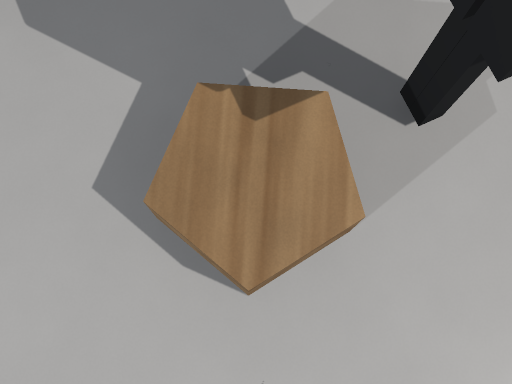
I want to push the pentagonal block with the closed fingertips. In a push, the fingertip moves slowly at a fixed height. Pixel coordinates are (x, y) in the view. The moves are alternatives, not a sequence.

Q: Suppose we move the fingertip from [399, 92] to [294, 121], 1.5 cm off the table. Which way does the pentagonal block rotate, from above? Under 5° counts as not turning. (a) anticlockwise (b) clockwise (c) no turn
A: a

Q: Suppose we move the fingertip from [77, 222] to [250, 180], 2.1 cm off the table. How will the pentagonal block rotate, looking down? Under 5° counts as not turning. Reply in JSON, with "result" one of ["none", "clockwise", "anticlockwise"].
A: {"result": "none"}

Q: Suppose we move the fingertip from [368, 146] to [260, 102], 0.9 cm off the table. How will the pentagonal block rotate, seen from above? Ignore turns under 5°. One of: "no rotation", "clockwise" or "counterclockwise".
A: counterclockwise

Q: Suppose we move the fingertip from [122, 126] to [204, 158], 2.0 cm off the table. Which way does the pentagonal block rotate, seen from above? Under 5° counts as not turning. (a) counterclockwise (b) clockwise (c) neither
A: c
